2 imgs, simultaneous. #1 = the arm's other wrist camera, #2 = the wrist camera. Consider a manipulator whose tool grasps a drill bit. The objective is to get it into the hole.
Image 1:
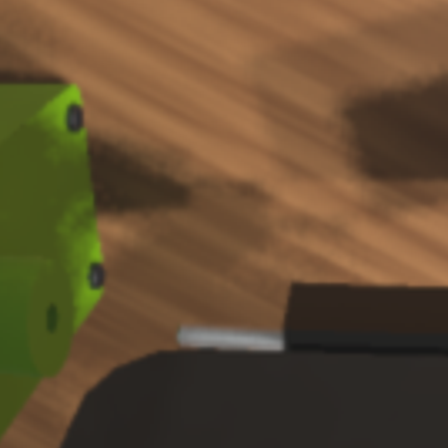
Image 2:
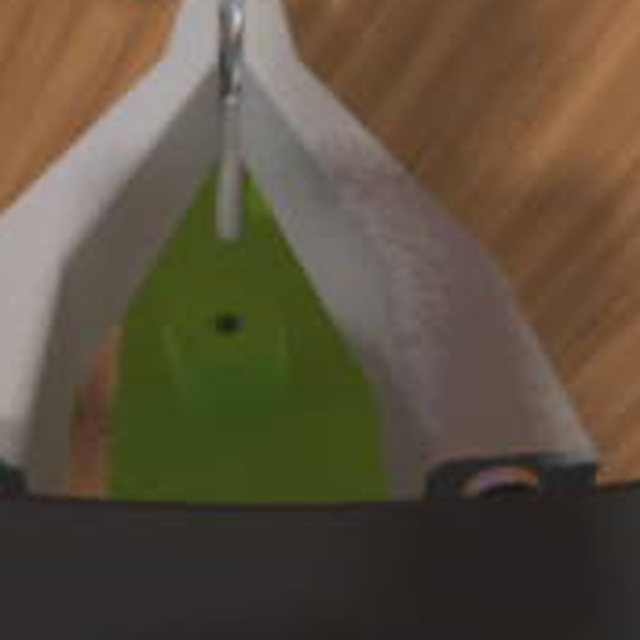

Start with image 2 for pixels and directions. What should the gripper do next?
Swing the drill bit's rear end 4° left and 5° toward the camera, pivoting on its leading end. Move the drill bit 0.10 cm left. Then slide it straight in.
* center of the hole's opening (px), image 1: (52, 318)
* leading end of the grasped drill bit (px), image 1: (179, 333)
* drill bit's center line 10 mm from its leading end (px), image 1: (253, 337)
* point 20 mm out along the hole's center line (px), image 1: (190, 327)
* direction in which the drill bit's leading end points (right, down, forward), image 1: [-1.00, -0.03, -0.01]
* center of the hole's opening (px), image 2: (227, 324)
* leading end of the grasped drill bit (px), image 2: (228, 234)
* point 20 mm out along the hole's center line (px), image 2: (219, 226)
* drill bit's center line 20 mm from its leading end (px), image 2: (229, 111)
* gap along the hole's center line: 1.84 cm
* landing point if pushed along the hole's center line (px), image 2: (234, 323)
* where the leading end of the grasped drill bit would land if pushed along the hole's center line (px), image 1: (53, 325)
